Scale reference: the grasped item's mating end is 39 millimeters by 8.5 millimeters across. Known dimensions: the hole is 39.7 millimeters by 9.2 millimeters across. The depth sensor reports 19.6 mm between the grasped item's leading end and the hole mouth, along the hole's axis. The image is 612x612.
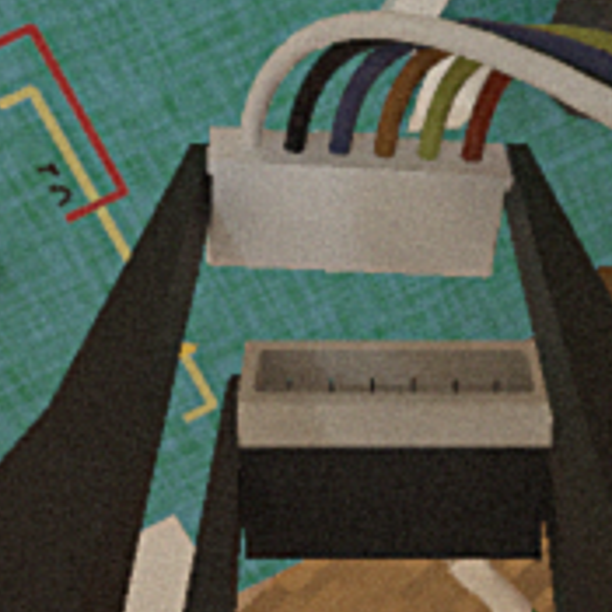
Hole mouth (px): (393, 370)
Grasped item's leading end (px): (347, 254)
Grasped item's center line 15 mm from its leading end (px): (360, 159)
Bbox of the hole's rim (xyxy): [253, 349, 535, 393]
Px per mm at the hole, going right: 6.9
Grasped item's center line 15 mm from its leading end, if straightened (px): (347, 159)
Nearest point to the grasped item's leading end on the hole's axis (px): (394, 255)
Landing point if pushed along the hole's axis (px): (348, 368)
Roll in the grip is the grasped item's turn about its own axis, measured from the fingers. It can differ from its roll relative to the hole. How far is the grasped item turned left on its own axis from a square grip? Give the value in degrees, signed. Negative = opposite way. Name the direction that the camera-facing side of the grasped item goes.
-6
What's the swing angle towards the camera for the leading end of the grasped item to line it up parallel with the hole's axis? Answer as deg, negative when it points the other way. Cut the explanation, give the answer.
0
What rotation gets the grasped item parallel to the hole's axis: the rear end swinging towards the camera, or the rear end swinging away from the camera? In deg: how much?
0°
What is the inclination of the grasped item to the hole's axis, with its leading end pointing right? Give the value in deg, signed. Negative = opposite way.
-7
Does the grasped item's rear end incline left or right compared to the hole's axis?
Right
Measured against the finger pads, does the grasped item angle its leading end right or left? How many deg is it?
Left, 7°
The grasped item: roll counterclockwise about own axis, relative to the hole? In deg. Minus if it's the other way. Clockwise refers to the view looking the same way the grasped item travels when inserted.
+6
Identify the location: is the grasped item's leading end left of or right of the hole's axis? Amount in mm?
Left, 6 mm
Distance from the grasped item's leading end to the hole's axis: 6 mm
